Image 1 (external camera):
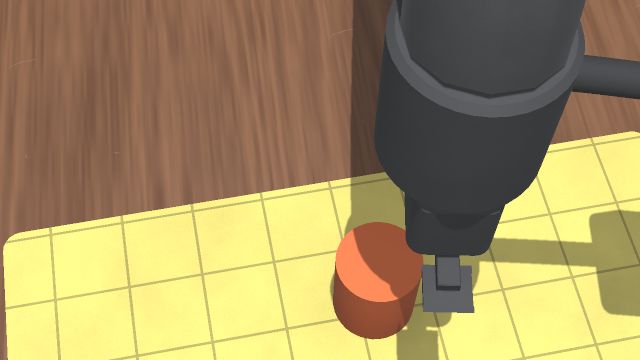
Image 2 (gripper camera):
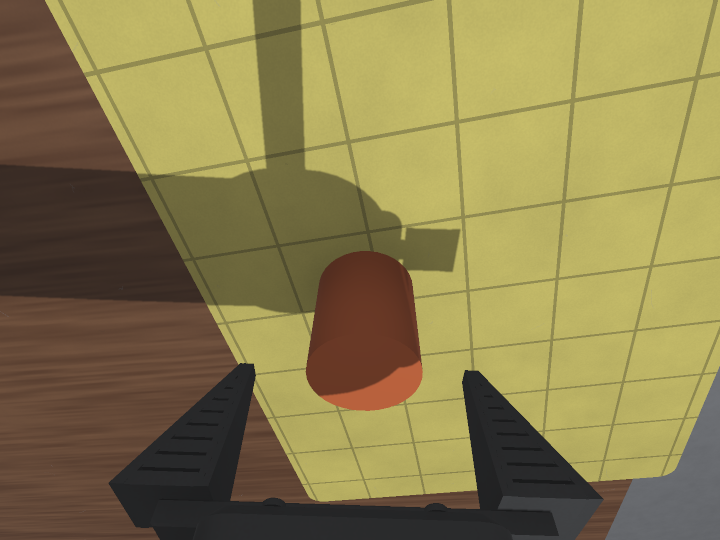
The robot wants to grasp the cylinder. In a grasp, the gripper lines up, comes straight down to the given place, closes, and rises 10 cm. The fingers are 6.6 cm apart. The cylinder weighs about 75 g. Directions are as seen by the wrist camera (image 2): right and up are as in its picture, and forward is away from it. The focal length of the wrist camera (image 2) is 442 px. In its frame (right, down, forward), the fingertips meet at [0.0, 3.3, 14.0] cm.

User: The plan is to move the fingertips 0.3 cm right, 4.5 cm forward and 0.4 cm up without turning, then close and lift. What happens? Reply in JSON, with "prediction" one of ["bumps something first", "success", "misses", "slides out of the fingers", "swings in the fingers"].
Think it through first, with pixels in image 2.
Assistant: Open fingertips: [287, 336] and [445, 341]
Their height above the table: 3.4 cm
Way in: clear.
The fingers overlap it by 1.8 cm from their tips.
Width at the pads: 4.4 cm
Once gripped, the pads press on it head-on.
Weight: about 75 g
Center of mass: [364, 327], 0.1 cm horizontally from the middle of where it's gripped
The pads can hold that.
Answer: {"prediction": "success"}

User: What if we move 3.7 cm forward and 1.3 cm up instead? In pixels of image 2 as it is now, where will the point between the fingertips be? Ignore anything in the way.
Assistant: [358, 320]

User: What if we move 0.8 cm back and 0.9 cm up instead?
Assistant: [358, 350]
